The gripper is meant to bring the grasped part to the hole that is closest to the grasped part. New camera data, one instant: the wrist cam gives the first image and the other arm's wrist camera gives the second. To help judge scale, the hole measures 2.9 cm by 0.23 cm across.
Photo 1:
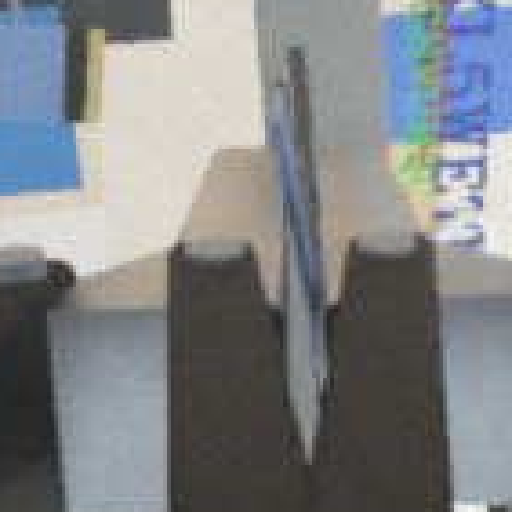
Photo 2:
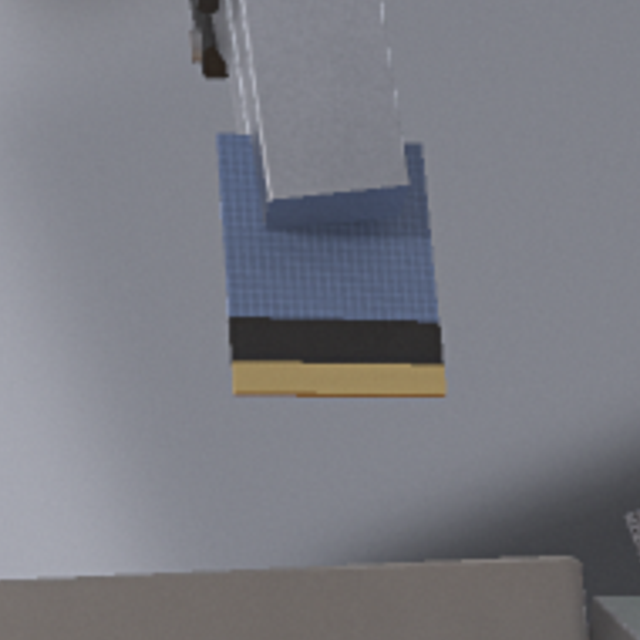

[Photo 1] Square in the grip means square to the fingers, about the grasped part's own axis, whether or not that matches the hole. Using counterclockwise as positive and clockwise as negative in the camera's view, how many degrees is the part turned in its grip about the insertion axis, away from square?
+8°
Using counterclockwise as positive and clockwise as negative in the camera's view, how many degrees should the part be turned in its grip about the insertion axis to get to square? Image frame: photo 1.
-8°
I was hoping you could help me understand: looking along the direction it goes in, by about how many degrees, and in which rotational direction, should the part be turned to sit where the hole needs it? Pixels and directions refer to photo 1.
6° clockwise
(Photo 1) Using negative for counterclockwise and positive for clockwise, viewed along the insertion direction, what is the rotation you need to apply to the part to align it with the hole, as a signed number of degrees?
+6°
